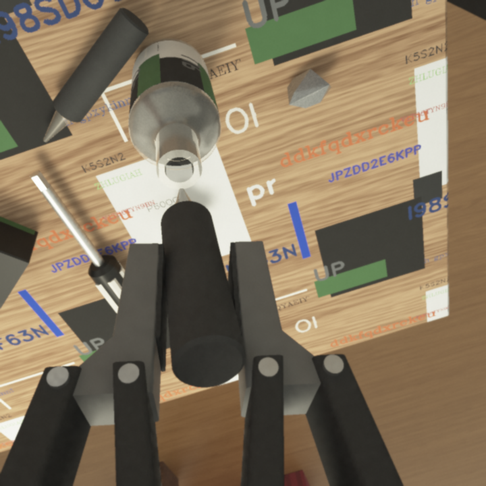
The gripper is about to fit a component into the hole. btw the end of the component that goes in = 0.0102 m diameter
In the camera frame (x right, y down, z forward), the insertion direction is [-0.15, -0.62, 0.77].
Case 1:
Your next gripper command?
Swing the component's tail end 4° away from the viewer, pivoting on its tip. Move the component 1.8 mm toward the viewer. Then slide it straight in.
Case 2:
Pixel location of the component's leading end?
[181, 190]
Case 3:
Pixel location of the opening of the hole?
[179, 170]
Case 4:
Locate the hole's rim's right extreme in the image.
[194, 169]
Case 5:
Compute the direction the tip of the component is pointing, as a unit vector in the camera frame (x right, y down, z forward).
[-0.18, -0.55, 0.81]
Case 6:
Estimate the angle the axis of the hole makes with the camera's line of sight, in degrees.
30°
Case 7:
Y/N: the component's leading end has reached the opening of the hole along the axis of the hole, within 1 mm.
no
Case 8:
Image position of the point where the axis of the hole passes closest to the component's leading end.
[180, 186]
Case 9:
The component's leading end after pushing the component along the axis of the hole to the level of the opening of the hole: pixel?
[180, 174]
